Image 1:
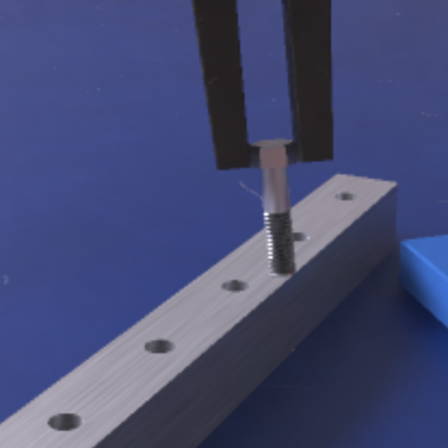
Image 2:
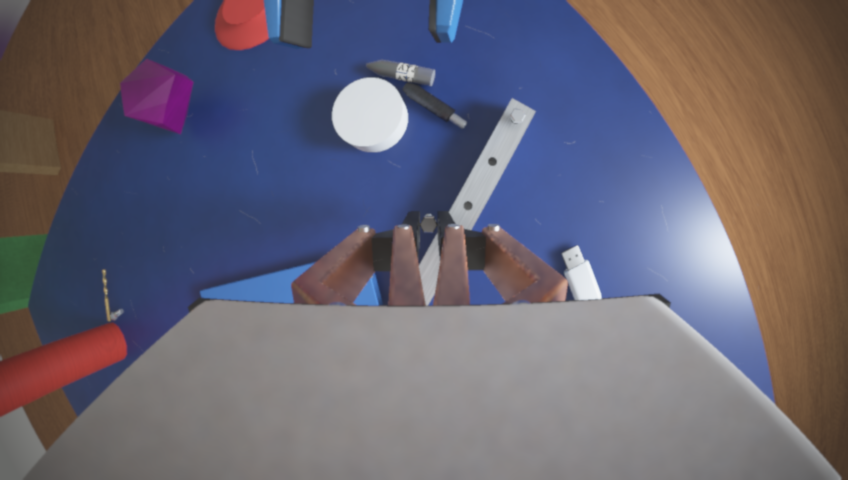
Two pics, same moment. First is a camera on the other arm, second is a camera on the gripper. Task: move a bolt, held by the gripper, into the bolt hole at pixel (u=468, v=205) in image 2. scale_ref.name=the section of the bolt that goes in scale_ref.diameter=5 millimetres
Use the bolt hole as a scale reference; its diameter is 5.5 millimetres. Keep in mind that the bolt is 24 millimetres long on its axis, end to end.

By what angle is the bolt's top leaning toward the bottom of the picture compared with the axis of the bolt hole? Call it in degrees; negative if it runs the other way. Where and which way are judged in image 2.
8
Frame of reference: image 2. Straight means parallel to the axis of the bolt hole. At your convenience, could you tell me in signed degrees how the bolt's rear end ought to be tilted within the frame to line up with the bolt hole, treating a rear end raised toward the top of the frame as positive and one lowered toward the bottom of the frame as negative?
+8°
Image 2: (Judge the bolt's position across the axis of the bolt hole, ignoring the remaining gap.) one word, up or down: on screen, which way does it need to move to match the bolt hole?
up
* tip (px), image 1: [283, 273]
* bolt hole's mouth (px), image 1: [159, 346]
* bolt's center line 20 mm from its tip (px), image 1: [273, 164]
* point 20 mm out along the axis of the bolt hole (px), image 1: [156, 240]
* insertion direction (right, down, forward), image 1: [-0.04, 0.97, 0.26]
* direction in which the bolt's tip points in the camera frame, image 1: [0.06, 0.99, 0.14]
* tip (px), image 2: [428, 218]
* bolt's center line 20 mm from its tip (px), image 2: [428, 223]
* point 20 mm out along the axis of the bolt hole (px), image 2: [469, 204]
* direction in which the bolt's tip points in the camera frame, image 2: [0.01, -0.20, 0.98]
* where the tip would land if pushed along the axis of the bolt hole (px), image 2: [430, 218]
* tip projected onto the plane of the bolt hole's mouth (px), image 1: [282, 326]
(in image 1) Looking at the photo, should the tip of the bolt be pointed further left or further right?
It should be pointed further left.
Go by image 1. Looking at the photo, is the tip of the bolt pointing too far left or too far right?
It's pointing too far right.
